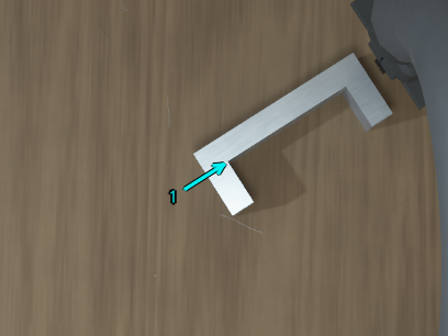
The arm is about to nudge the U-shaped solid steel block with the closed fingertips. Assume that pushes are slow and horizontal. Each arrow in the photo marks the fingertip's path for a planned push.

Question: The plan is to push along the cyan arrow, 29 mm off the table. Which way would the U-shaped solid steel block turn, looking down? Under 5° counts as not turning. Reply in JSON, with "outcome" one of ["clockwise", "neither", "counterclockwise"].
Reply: {"outcome": "neither"}
